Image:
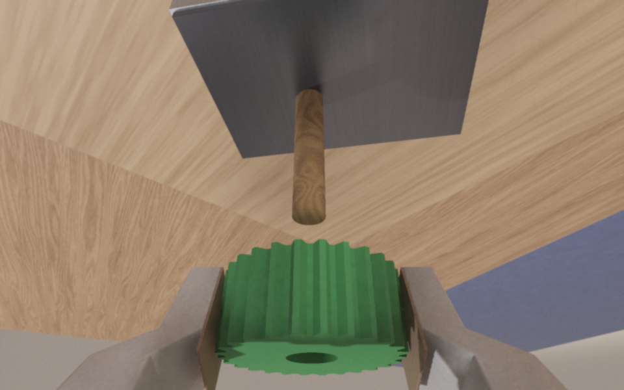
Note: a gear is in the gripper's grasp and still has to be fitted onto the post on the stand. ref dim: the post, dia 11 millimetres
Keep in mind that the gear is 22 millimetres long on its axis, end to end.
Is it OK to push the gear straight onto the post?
Yes. It's lined up and straight, so slide it straight on.
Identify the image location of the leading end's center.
[311, 278]
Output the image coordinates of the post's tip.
[308, 216]
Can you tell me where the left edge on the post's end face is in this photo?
[291, 216]
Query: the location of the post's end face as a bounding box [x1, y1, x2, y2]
[292, 207, 325, 225]
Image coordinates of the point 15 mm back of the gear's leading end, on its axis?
[311, 330]
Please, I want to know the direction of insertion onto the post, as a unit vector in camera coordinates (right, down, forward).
[0.00, -0.83, 0.56]
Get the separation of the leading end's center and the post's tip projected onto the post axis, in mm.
20.7
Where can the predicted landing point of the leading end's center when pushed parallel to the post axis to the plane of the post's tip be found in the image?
[311, 218]
